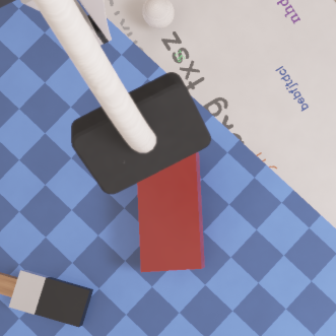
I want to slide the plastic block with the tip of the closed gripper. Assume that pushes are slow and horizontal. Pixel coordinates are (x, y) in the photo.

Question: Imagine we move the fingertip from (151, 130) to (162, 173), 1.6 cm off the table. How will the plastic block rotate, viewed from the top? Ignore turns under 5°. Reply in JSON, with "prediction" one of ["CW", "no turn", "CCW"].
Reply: {"prediction": "no turn"}
